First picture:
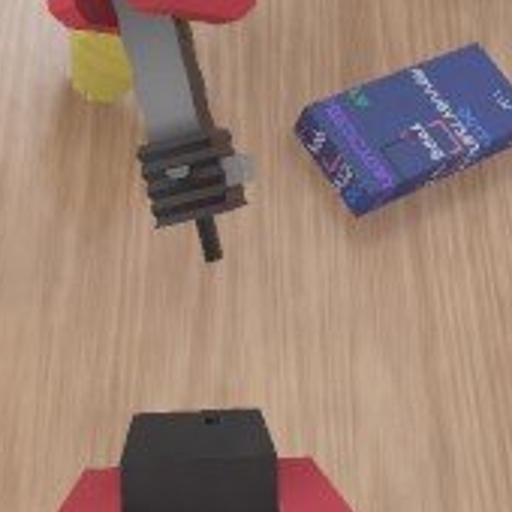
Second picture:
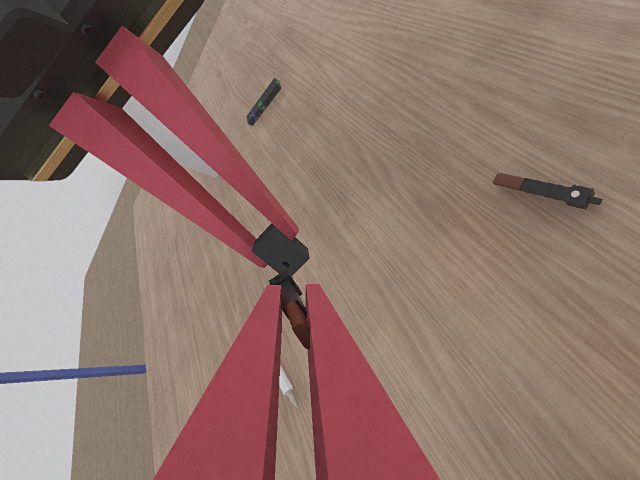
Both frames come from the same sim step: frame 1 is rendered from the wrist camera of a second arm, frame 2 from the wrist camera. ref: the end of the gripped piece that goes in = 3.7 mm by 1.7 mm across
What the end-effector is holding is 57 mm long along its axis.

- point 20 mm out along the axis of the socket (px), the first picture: (206, 253)
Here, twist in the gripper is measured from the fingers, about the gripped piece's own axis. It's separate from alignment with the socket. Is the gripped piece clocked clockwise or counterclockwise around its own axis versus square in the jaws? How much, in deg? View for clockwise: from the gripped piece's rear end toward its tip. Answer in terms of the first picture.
Unclear from this view: somewhere between 20° counterclockwise and 53° counterclockwise. A closer look or another angle would help.
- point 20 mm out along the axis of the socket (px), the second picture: (285, 281)
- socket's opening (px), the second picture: (286, 264)
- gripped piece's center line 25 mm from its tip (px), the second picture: (289, 298)
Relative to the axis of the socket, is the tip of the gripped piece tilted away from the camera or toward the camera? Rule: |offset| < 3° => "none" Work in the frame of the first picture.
none
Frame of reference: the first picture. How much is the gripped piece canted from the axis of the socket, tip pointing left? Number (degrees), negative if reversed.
-12
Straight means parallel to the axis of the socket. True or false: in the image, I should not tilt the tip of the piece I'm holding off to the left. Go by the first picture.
False
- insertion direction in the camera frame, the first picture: [0.03, 0.99, 0.13]
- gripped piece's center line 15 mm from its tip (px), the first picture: (182, 133)
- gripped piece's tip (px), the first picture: (215, 260)
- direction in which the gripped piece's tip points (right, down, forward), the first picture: [0.24, 0.96, 0.16]
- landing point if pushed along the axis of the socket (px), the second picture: (284, 265)
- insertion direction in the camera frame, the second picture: [-0.08, -0.29, 0.95]
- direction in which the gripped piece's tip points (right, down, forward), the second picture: [-0.21, -0.12, 0.97]
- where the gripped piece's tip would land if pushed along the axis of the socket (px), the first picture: (221, 420)
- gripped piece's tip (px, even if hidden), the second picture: (283, 281)
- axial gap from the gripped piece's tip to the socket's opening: 19.2 mm
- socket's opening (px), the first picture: (213, 420)
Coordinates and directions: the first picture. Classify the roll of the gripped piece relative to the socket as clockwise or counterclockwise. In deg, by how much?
Unclear from this view: probably between 25° clockwise and 8° counterclockwise. A closer look or another angle would help.
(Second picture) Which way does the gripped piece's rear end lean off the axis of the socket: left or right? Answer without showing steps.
right
